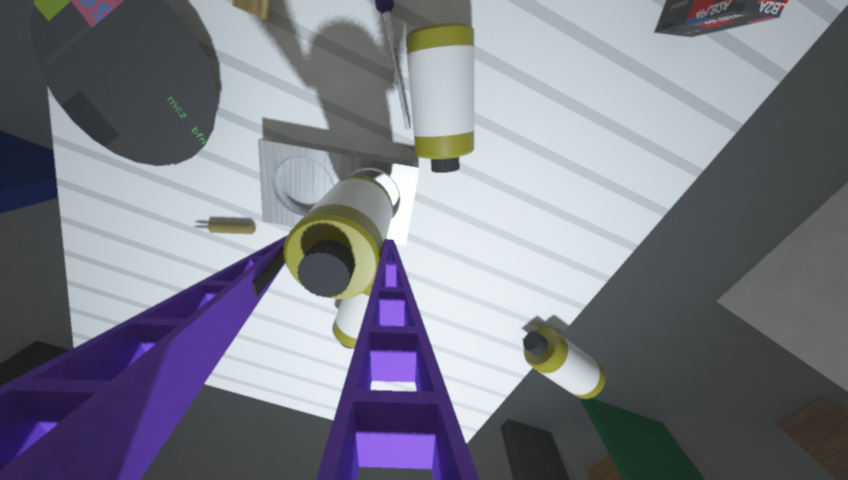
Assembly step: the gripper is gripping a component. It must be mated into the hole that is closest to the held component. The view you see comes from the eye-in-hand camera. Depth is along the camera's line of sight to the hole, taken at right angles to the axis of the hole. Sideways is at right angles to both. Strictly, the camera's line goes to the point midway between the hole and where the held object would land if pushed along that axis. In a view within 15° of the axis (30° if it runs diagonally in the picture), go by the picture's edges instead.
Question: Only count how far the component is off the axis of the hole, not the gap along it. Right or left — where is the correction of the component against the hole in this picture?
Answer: Right

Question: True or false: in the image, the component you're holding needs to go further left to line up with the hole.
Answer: False

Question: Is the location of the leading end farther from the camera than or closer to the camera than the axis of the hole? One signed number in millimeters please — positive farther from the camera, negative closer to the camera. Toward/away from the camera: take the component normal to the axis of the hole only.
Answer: -5.3
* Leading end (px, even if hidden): (361,206)
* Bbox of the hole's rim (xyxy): [342, 170, 398, 224]
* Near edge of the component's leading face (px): (374,181)
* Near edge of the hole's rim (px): (382,174)
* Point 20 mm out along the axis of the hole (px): (366,206)
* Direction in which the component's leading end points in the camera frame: [0.02, -0.44, 0.90]
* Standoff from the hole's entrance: 37.9 mm
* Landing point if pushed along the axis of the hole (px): (369,191)
